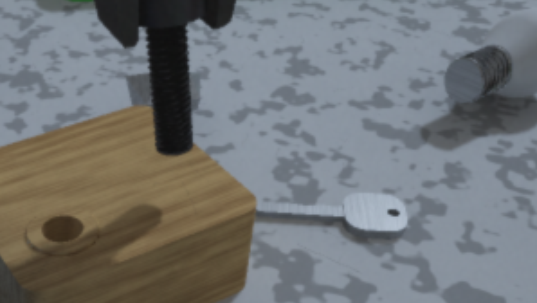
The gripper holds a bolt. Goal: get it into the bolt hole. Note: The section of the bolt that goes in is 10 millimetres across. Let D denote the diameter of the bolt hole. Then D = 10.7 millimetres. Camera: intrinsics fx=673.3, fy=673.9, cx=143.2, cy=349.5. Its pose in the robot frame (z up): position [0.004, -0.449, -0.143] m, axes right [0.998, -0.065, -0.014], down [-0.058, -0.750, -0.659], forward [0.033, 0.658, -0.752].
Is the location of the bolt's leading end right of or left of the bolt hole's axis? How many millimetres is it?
right, 30 mm
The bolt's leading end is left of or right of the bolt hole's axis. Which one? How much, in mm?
right, 30 mm
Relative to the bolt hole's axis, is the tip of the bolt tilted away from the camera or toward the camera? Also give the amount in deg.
toward, 7.0°
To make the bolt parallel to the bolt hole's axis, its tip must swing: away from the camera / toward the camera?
away
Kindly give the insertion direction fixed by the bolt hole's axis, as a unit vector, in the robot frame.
[0.00, 0.00, -1.00]
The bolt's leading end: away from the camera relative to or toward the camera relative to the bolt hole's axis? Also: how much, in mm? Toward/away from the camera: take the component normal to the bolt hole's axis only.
away, 15 mm
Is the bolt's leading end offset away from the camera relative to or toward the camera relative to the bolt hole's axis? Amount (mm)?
away, 15 mm
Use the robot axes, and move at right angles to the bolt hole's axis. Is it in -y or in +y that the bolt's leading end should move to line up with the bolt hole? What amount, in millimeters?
-y, 15 mm
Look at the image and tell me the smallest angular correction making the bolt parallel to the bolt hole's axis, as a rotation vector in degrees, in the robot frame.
[7, 4, 0]
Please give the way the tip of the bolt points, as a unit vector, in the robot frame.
[0.07, -0.12, -0.99]
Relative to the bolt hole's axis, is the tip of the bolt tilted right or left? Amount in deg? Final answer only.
right, 4.4°
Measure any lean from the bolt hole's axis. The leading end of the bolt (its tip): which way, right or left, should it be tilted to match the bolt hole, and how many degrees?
Left, 4.4°
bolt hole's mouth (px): (62, 228)
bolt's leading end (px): (174, 147)
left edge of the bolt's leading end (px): (155, 150)
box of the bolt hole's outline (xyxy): [41, 215, 83, 242]
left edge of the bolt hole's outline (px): (41, 229)
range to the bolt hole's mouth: 17.5 cm
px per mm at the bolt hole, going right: 3.9
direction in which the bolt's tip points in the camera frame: [0.10, 0.74, 0.67]
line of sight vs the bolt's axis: 64.6°
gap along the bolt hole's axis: 12 mm
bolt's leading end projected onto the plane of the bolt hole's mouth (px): (173, 187)
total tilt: 8.3°
